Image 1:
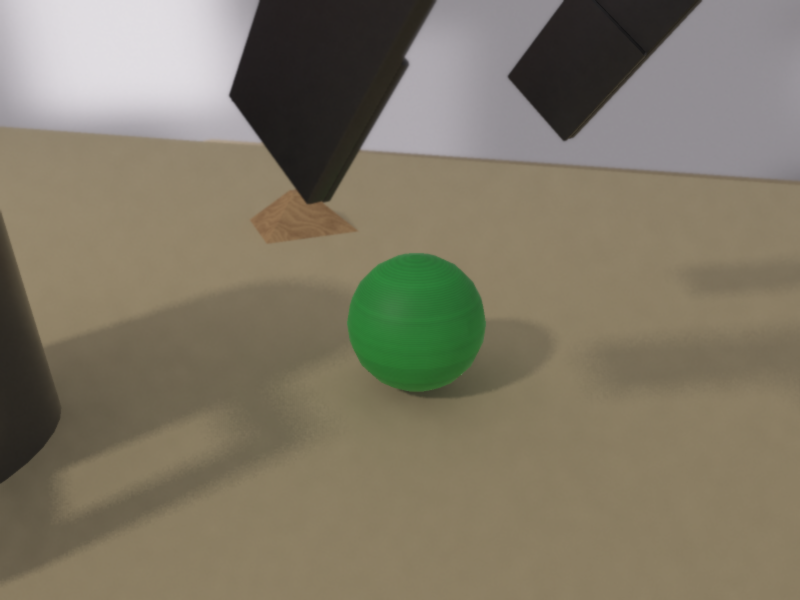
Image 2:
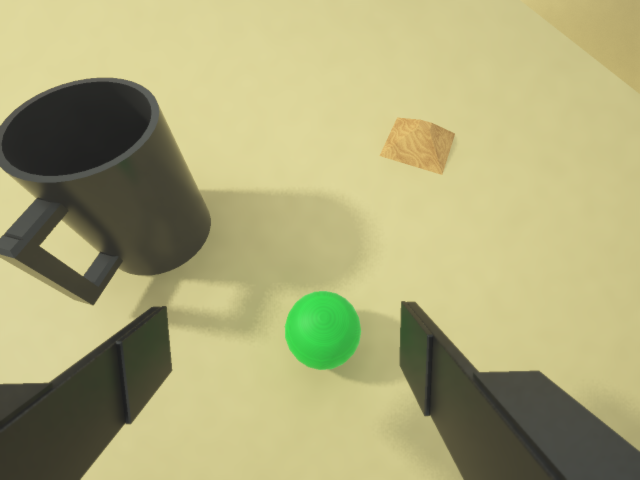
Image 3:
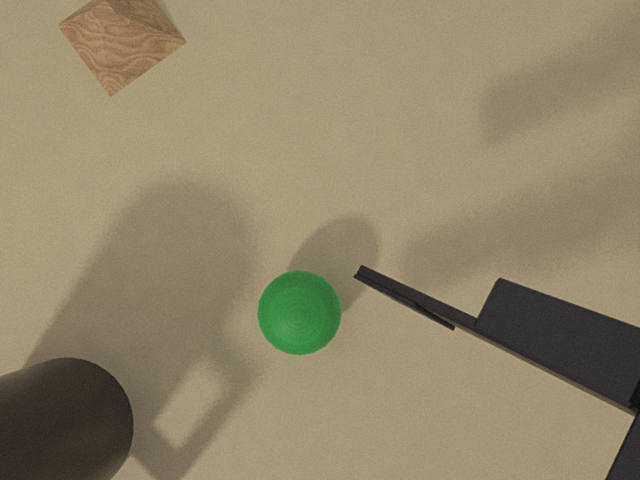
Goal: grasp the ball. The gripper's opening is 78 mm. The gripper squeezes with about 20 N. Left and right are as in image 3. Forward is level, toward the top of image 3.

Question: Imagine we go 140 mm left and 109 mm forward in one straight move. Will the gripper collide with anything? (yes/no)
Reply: no
